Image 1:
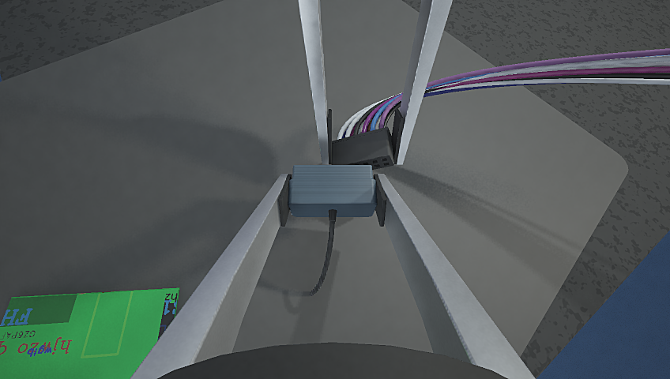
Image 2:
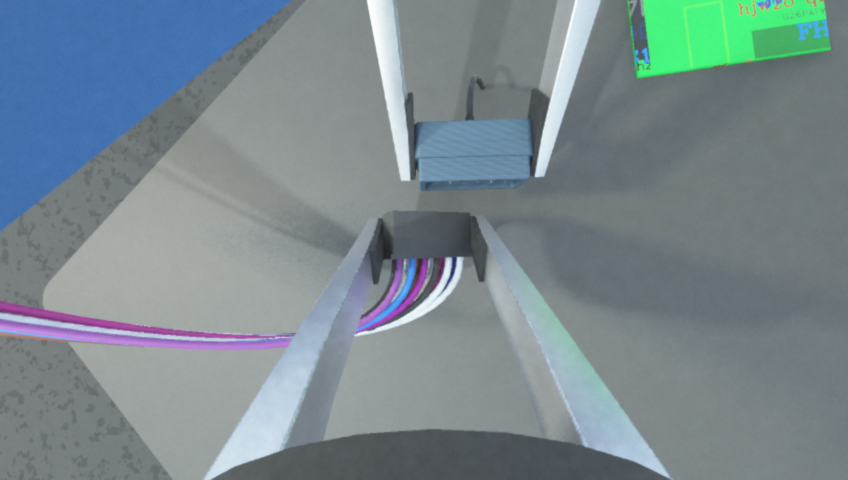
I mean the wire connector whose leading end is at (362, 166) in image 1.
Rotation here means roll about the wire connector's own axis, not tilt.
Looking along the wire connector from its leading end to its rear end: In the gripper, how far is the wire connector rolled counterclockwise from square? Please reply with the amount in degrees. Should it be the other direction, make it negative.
+24

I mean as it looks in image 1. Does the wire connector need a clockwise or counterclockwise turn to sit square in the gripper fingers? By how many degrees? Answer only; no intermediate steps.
clockwise, 24°

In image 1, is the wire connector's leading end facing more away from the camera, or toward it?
toward
